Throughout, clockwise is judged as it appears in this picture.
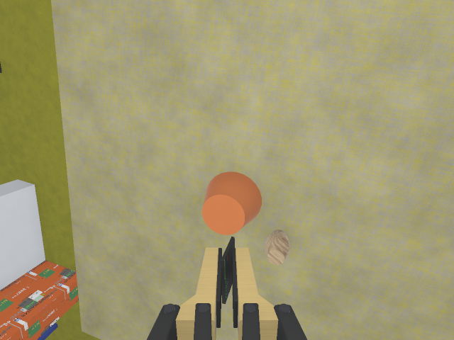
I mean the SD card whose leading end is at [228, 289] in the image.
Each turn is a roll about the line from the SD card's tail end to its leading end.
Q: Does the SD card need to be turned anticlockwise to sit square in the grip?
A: yes
